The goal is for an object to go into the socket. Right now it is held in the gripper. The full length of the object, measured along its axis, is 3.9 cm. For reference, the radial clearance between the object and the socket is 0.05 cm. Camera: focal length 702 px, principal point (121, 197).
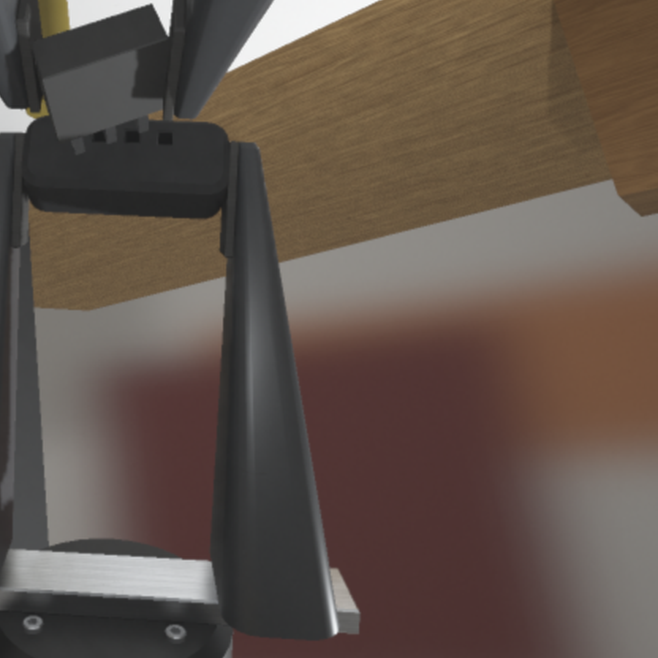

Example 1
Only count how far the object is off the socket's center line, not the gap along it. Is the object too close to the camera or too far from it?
Too close
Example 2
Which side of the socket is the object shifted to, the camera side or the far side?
The camera side, 2.4 mm.
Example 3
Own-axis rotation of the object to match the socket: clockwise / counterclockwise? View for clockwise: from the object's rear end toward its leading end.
Clockwise
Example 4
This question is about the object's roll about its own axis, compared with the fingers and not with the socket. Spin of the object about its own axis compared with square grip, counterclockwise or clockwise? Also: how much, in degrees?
Counterclockwise, 23 degrees
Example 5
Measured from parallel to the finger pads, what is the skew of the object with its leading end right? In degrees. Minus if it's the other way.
3
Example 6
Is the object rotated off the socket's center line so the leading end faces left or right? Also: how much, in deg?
Right, 2 degrees
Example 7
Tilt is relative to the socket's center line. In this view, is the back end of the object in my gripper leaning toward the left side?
Yes
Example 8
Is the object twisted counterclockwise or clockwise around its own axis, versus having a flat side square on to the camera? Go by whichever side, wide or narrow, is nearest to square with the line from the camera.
Counterclockwise
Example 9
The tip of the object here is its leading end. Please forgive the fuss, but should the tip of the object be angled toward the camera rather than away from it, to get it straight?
Yes
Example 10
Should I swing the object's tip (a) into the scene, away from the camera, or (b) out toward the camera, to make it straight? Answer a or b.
b
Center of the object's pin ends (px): (110, 138)
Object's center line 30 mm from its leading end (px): (101, 67)
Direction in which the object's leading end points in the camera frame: [0.04, 0.40, 0.92]
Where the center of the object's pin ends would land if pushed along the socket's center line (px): (110, 144)
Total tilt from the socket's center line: 3 degrees
